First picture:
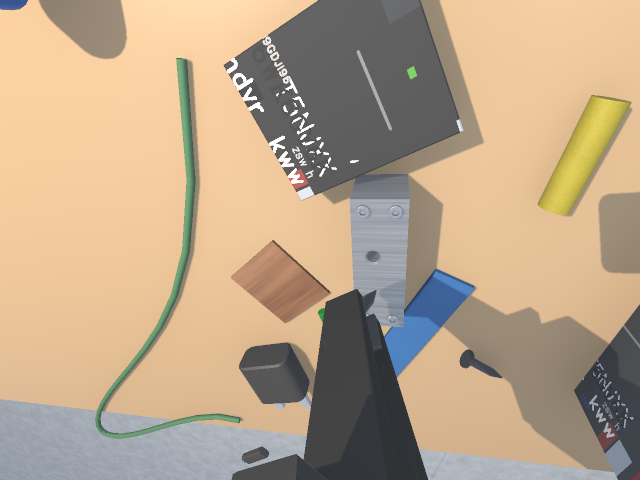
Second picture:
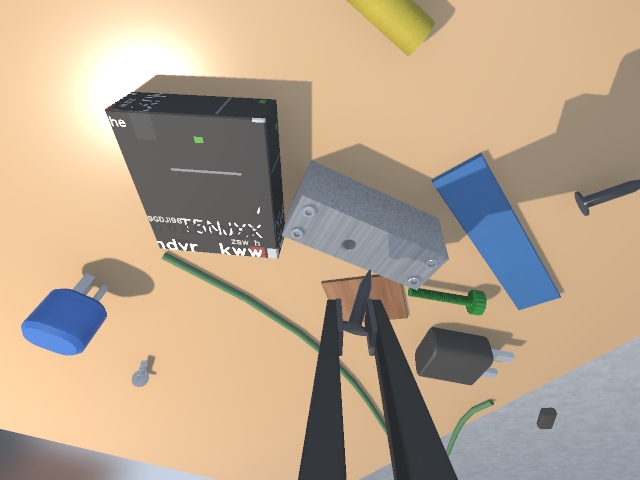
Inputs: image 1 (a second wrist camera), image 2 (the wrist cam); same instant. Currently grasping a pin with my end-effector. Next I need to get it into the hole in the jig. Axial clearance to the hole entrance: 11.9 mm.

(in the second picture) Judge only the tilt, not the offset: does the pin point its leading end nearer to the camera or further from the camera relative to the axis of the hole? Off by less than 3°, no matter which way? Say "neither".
nearer

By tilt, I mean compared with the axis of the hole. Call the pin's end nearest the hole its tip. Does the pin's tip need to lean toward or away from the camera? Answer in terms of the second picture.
It needs to lean away from the camera.

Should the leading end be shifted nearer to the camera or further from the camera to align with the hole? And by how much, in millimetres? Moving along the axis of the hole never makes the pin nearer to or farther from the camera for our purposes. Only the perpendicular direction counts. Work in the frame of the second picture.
nearer, 2.6 mm
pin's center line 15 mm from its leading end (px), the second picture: (361, 302)
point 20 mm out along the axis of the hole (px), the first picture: (370, 284)
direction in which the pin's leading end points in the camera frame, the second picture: [0.31, -0.82, 0.48]
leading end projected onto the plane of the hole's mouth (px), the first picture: (377, 274)
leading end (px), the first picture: (375, 290)
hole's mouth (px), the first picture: (373, 257)
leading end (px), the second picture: (370, 270)
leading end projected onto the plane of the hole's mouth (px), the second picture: (370, 250)

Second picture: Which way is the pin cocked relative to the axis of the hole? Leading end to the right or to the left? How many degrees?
right, 13°

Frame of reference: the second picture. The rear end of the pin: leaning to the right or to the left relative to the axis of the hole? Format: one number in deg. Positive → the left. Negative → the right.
13
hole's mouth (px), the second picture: (349, 245)

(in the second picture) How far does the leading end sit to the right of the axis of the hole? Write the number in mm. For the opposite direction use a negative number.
9.3
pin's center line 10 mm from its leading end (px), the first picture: (365, 302)
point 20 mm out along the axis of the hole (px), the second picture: (347, 278)
